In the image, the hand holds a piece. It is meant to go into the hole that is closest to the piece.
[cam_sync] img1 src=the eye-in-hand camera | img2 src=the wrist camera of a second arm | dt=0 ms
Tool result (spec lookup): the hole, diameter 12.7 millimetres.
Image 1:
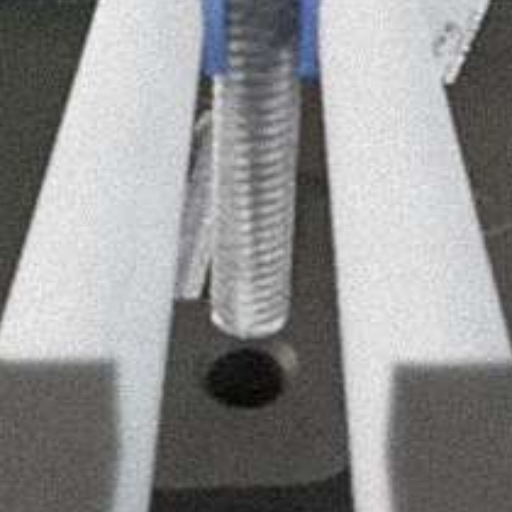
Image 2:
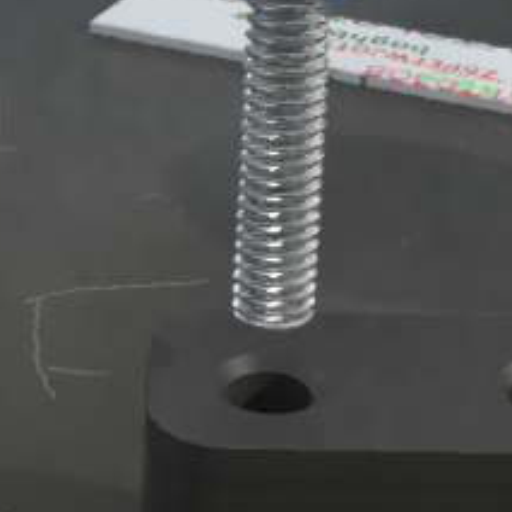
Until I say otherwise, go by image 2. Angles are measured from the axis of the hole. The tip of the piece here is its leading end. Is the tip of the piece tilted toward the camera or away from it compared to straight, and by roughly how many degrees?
Toward the camera, 3°
